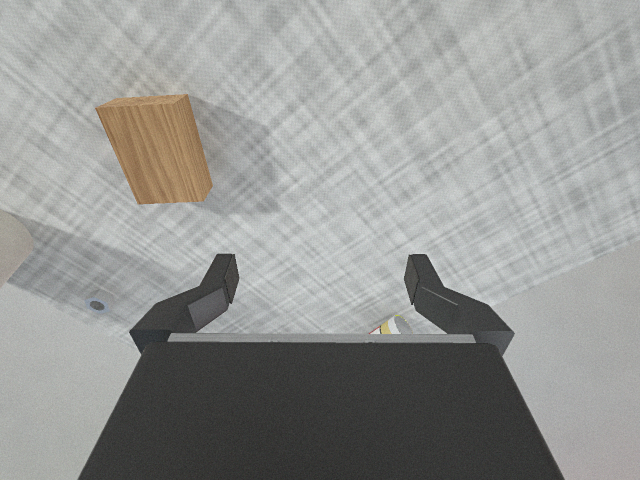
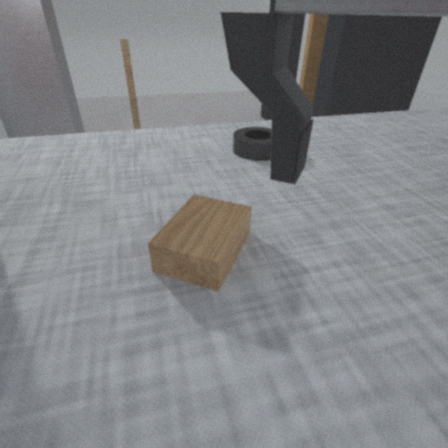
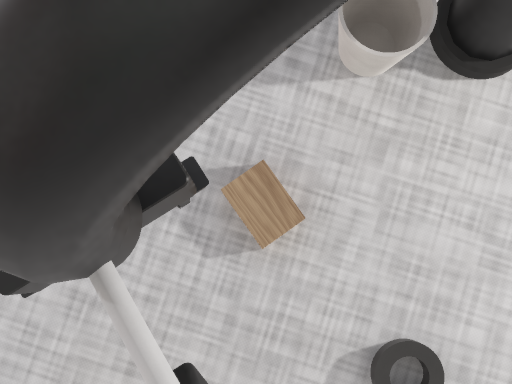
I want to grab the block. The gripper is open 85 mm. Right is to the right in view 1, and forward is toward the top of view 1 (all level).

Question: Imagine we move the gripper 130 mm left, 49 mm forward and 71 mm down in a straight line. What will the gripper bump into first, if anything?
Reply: The block
